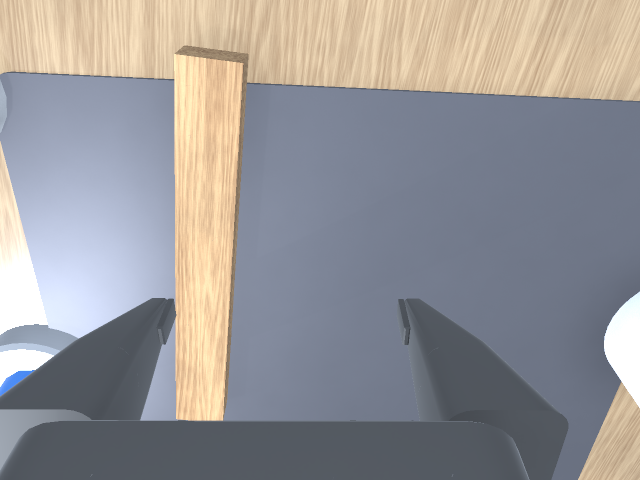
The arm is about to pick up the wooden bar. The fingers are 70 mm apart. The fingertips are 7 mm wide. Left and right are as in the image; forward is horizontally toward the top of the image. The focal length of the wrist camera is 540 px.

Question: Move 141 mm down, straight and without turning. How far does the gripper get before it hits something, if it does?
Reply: About 135 mm
